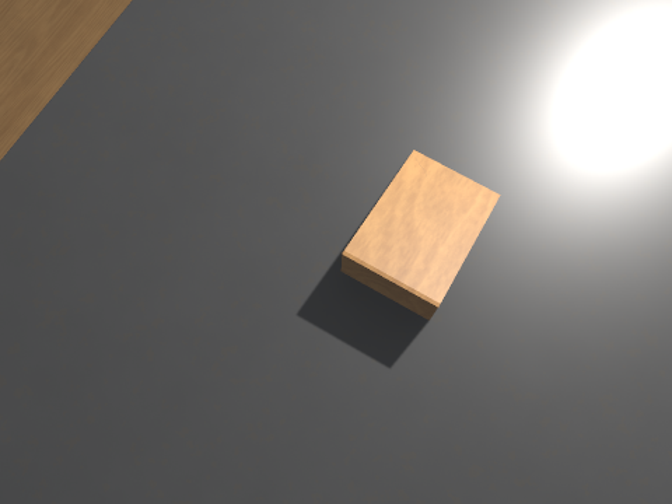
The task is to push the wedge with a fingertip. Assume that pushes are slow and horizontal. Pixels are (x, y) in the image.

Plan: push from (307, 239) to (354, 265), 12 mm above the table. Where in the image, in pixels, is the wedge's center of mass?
(413, 243)

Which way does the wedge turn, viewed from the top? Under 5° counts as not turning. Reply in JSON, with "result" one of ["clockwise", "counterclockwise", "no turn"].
{"result": "counterclockwise"}
